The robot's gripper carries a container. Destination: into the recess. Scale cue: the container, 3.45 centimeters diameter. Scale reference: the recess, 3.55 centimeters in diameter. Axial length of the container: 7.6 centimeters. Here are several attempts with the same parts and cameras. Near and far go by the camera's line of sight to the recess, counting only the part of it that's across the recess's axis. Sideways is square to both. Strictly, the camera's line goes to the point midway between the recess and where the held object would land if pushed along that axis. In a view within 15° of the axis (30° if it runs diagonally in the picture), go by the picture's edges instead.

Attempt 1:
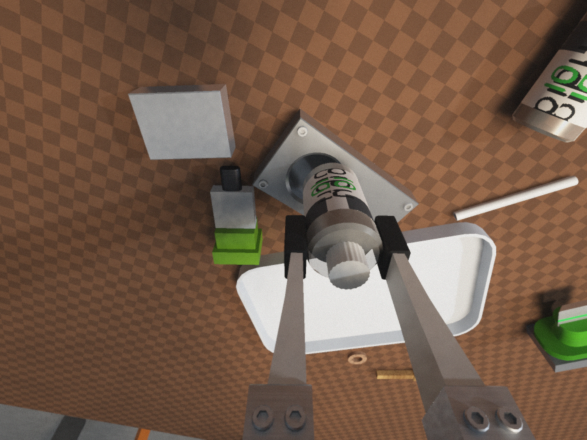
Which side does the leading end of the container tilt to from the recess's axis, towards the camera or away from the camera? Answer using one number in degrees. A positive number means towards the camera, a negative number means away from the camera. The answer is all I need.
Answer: -0.3
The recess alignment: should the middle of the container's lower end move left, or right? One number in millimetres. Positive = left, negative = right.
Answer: +8.4
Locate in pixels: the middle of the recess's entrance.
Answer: [315, 180]

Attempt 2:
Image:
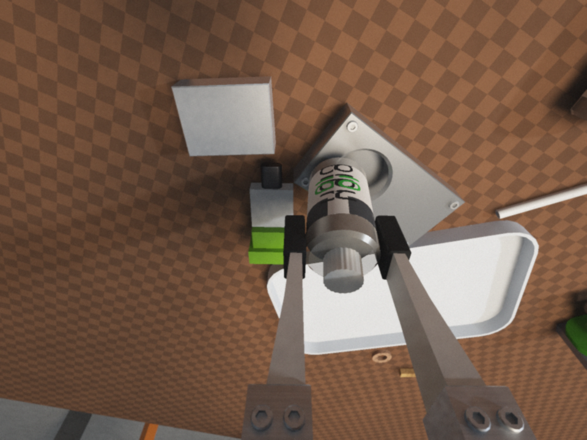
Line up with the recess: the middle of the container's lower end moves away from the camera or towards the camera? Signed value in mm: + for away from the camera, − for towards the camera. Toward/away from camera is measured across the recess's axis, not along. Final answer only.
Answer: +6.0
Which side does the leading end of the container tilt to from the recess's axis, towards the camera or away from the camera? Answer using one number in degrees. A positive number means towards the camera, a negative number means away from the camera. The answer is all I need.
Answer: +3.3
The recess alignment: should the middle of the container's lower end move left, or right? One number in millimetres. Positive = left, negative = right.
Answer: -13.9
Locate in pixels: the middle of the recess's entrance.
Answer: [360, 178]

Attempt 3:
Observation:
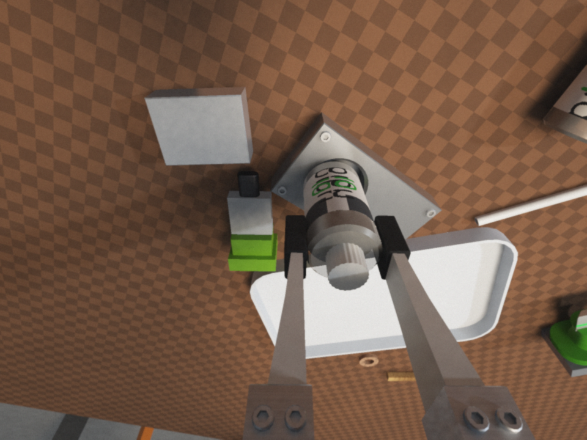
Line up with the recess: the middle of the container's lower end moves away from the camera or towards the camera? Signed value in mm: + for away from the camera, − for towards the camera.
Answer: +3.2
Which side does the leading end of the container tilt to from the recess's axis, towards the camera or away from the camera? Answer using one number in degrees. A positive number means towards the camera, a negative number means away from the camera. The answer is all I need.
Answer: 0.0
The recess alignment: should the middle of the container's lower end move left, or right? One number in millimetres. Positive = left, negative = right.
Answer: -3.2
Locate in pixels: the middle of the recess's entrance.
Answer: [336, 187]

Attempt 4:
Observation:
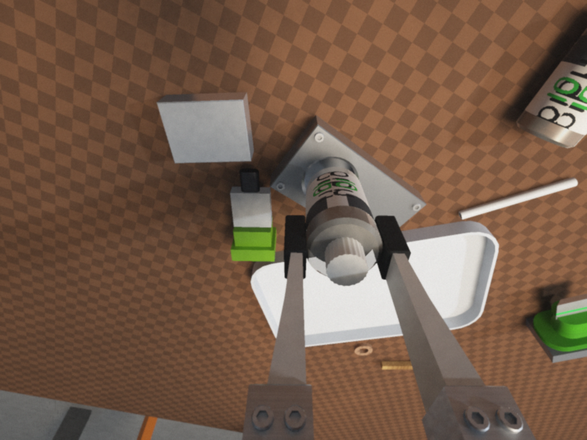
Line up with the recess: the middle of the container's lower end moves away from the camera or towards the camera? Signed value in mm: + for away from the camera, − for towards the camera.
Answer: +4.9
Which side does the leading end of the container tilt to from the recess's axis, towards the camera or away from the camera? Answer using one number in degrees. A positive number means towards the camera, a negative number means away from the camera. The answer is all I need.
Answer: -6.3
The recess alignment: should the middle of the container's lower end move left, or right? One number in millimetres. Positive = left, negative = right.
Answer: +1.1
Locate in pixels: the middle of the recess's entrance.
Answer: [330, 182]

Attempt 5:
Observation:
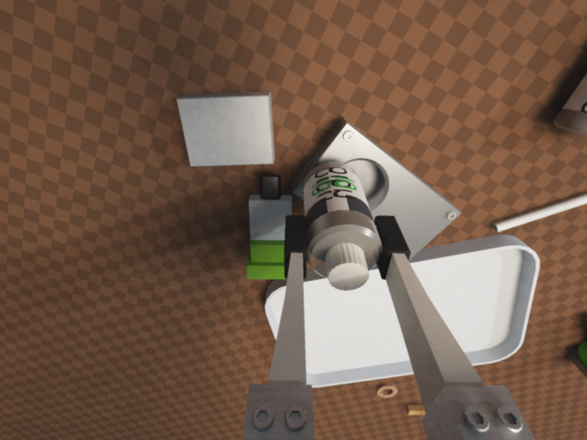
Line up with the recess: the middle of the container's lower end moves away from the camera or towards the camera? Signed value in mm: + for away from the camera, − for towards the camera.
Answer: +10.6
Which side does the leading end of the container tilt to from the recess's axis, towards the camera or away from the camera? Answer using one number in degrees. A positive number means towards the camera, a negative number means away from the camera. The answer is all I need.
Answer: +7.1
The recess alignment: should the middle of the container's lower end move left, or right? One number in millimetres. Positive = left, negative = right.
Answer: -14.8
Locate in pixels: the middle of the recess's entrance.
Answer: [358, 188]

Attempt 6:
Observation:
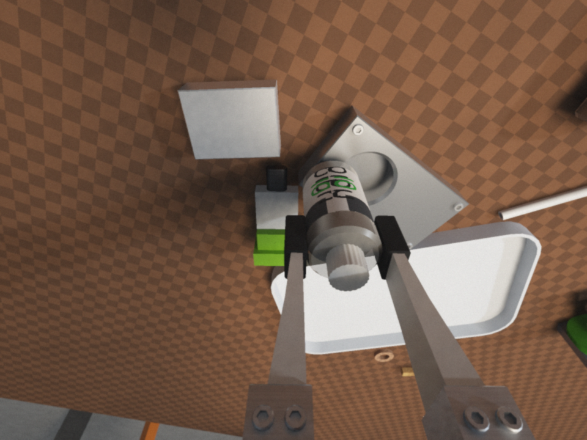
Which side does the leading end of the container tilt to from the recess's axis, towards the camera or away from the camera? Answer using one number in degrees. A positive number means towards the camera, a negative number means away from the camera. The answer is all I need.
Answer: +0.8
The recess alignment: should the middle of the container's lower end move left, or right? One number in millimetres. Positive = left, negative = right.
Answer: -21.4
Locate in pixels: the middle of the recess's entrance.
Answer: [365, 180]

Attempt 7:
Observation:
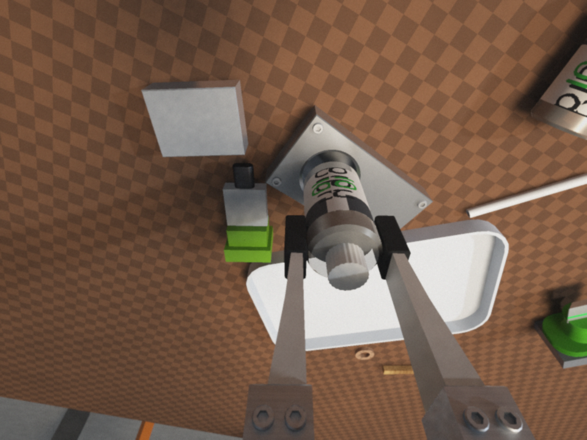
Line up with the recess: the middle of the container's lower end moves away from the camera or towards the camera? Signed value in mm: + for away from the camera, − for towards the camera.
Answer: 0.0
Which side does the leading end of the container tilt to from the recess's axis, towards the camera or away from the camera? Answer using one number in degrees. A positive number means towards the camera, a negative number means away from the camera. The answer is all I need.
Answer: 0.0
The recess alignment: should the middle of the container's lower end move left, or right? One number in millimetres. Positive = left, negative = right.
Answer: 0.0
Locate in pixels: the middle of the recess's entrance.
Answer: [329, 178]

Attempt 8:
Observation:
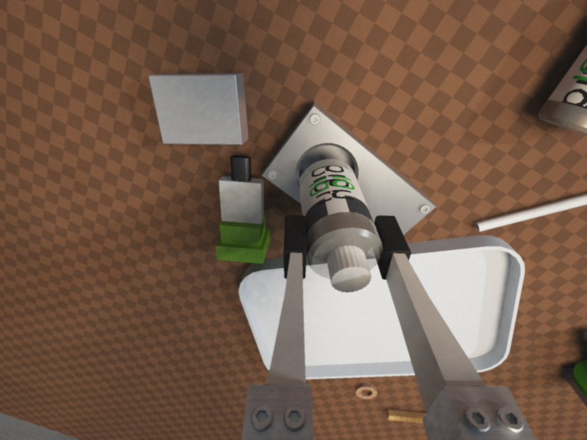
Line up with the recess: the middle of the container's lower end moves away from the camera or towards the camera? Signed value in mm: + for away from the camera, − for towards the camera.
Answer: -3.1
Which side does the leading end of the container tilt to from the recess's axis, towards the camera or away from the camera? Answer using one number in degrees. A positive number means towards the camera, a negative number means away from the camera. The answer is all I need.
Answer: +12.2
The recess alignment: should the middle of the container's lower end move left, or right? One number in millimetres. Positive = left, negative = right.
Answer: 0.0
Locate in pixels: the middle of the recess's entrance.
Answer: [326, 174]
